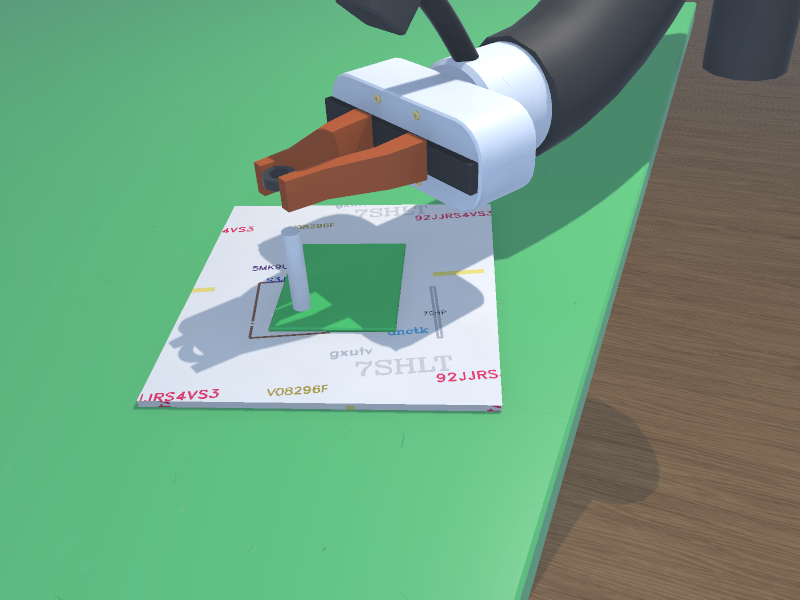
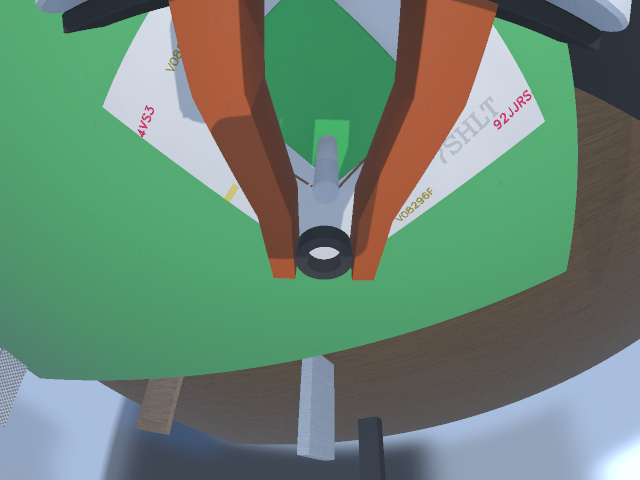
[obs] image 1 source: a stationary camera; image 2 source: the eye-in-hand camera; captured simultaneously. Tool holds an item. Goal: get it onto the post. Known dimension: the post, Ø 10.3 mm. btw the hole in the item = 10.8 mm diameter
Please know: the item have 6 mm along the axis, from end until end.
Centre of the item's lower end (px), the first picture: (280, 183)
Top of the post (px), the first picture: (290, 231)
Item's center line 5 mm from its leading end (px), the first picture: (279, 175)
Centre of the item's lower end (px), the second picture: (324, 246)
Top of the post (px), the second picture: (325, 192)
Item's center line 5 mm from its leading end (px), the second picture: (324, 258)
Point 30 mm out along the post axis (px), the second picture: (324, 244)
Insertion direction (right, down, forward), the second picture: [0.00, -0.64, 0.77]
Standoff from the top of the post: 29 mm
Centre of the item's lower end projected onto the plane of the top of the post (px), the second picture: (325, 196)
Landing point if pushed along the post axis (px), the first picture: (287, 232)
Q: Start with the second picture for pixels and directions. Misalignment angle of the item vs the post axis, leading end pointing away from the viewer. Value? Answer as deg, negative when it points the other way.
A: 0
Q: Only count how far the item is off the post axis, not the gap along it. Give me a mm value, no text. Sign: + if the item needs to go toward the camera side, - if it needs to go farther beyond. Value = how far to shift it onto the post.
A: 2
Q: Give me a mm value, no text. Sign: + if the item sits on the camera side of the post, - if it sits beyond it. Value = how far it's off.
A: -2
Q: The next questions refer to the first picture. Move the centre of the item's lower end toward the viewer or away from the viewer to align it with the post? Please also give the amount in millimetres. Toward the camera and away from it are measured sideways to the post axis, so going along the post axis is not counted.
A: Away, 1 mm
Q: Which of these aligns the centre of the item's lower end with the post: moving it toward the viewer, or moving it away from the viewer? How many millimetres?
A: Away, 1 mm
